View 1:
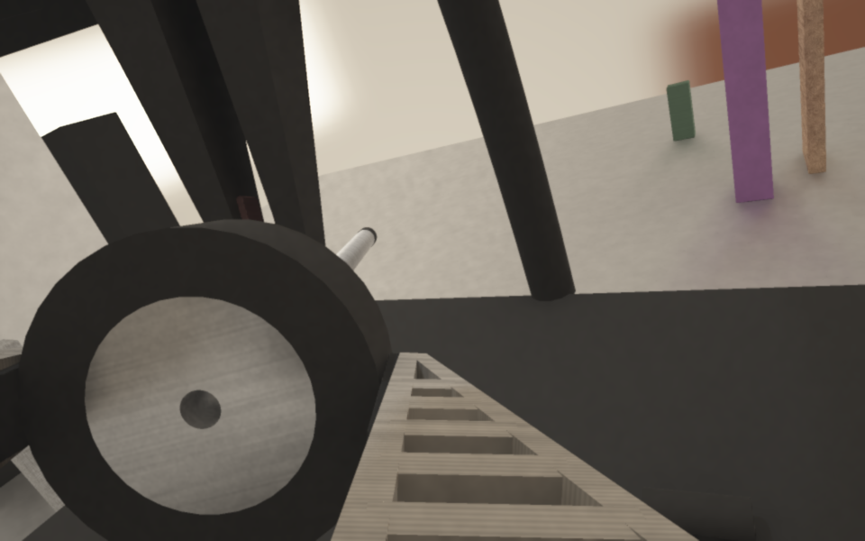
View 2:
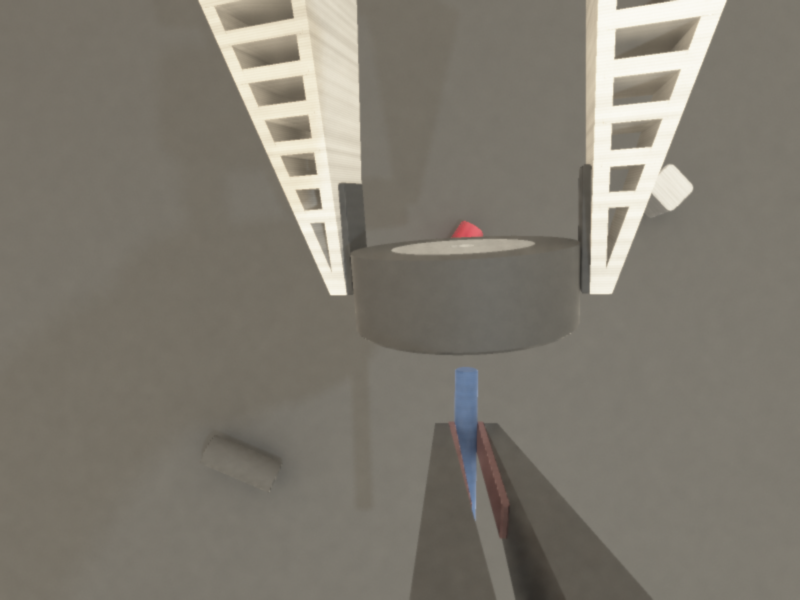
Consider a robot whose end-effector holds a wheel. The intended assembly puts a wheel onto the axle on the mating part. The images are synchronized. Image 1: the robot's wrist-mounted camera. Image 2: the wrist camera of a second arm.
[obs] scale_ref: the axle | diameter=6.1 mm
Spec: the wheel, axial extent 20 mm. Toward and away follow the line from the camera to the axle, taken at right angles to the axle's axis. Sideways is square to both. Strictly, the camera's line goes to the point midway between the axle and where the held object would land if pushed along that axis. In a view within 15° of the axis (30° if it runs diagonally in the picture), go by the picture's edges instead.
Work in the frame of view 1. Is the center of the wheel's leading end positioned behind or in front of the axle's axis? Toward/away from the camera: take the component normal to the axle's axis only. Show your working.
View 1: leading end at [248, 364], axle at [271, 347]
View 2: leading end at [464, 322], axle at [466, 369]
Let g be the gap along the axis, d the offset away from view 1's camera, and s the offset to the right in view 1
s ≈ -1.1 mm
In view 1 it looks 5.0 mm out along the axis: 0.51 g + 0.86 d + 0.01 s = 5.0
In view 2 it looks 12.0 mm out along the axis: 0.97 g + 0.16 d + 0.19 s = 12.0
Solving: g = 12.9 mm, d = -1.8 mm
Answer: In front

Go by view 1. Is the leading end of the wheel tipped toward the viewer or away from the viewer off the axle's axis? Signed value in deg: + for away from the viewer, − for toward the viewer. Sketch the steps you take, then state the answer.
If it were straight, the wheel would be seen about 34° from end-on
It's seen about 28° from end-on
Its tail end leans 34 - 28 = 6° toward the viewer, so its leading end points away from the viewer
Answer: 6
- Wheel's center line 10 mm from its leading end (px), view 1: [226, 384]
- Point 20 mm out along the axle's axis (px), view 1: [231, 392]
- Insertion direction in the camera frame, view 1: [0.04, -0.26, 0.96]
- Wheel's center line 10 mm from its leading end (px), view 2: [463, 284]
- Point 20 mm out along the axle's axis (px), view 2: [467, 294]
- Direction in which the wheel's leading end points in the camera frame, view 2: [0.06, 0.98, 0.19]
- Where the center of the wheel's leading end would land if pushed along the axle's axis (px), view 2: [463, 371]
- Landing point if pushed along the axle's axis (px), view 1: [272, 338]

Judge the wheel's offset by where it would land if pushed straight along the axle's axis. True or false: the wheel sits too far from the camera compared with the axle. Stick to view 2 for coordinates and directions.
False

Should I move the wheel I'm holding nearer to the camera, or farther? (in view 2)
I should move it farther.
